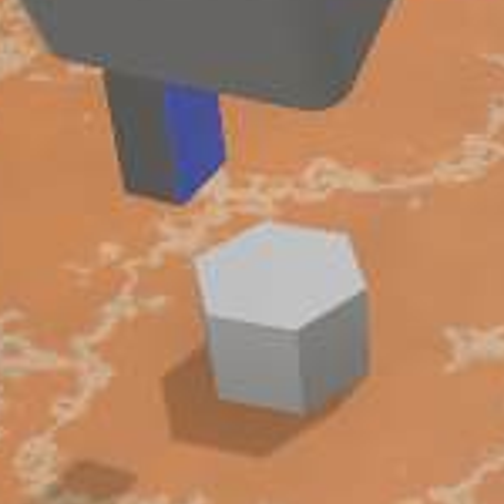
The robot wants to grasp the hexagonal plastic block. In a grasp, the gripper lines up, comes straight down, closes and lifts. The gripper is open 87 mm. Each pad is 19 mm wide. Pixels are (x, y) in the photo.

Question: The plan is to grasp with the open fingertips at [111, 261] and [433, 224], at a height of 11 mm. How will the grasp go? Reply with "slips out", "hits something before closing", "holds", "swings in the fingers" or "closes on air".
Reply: closes on air
